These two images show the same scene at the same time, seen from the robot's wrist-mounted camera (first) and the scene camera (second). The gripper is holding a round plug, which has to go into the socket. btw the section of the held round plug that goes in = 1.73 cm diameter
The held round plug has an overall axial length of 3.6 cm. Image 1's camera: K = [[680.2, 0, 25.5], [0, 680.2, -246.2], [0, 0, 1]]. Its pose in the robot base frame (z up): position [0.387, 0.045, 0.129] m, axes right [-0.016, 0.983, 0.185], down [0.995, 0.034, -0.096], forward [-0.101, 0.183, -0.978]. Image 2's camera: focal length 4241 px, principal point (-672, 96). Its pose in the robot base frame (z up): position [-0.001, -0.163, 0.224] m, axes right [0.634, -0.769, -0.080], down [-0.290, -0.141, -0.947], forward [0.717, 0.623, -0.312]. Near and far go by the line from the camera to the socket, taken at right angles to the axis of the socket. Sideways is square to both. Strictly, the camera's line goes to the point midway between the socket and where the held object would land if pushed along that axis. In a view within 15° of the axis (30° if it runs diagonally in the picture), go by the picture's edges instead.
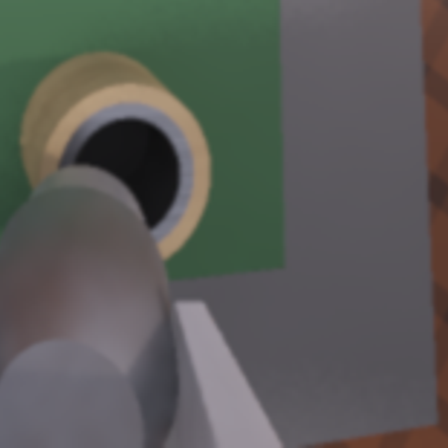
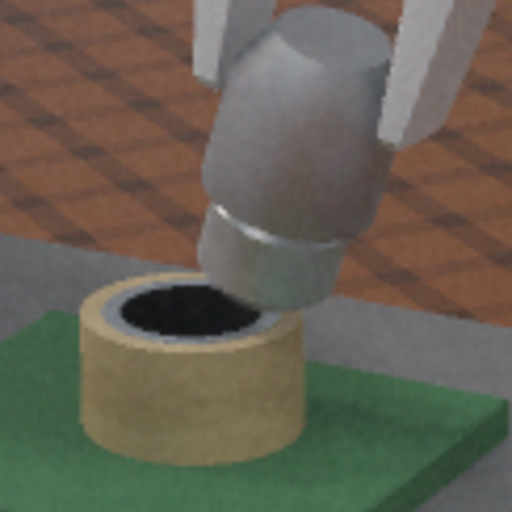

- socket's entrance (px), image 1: (126, 177)
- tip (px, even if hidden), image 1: (84, 222)
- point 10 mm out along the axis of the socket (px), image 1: (150, 214)
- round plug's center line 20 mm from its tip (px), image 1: (76, 311)
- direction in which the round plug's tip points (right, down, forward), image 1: [0.13, 0.16, 0.98]
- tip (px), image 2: (260, 284)
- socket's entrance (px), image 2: (190, 311)
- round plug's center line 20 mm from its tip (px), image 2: (300, 151)
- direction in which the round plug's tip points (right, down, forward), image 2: [-0.13, 0.84, 0.53]
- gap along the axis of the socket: 3.6 mm
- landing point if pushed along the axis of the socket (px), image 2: (260, 311)
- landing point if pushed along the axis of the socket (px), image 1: (77, 209)

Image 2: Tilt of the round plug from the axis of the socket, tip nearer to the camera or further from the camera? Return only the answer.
further

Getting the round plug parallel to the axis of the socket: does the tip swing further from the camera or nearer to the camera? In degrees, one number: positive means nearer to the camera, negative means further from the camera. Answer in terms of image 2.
+11.8

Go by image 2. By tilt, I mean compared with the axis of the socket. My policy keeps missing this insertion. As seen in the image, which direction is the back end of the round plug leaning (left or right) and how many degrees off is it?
Right, 14.2 degrees

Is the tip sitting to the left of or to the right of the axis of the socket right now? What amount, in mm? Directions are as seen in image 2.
right, 8.6 mm

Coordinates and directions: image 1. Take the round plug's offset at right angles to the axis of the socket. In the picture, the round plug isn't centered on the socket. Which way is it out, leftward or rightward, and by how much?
Leftward, 8.5 mm
